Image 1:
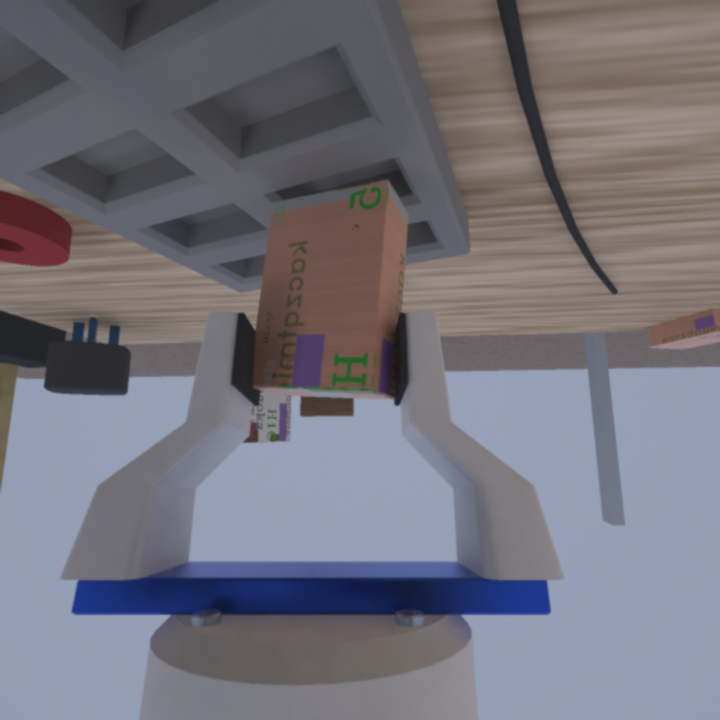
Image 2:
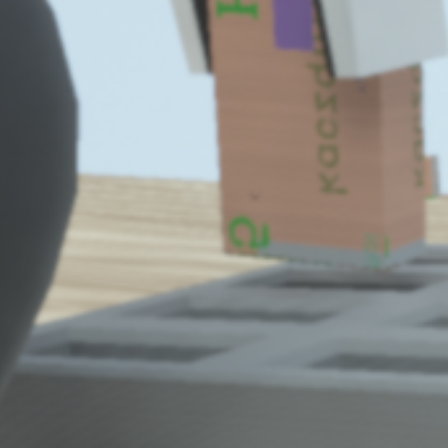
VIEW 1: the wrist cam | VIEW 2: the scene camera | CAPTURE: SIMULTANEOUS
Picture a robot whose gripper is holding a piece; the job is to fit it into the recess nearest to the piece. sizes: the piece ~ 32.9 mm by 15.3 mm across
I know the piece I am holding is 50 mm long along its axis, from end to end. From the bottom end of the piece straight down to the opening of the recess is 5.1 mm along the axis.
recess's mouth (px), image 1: [343, 198]
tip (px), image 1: [340, 206]
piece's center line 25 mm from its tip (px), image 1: [331, 295]
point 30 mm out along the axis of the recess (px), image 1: [343, 301]
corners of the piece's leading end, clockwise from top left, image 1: [275, 201], [387, 179], [406, 212], [303, 228]
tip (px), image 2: [325, 255]
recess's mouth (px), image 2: [346, 279]
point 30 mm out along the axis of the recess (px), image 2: [333, 115]
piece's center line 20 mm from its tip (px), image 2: [321, 145]
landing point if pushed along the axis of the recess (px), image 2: [328, 283]
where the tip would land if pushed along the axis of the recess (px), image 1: [340, 189]
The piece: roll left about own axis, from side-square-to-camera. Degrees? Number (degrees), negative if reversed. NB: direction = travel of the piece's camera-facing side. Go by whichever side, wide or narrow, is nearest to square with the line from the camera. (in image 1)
+30
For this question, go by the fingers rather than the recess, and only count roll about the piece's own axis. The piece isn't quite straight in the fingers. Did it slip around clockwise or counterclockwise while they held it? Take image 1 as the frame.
It slipped around counterclockwise, 24 degrees.
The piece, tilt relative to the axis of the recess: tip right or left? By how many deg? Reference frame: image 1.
5° right
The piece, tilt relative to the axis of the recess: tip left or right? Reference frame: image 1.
right
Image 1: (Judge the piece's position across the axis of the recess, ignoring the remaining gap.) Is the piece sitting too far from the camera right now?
No
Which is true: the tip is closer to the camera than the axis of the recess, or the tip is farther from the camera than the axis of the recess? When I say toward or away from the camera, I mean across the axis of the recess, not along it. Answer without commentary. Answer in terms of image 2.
closer
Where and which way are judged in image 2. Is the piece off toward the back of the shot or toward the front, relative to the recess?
Toward the front
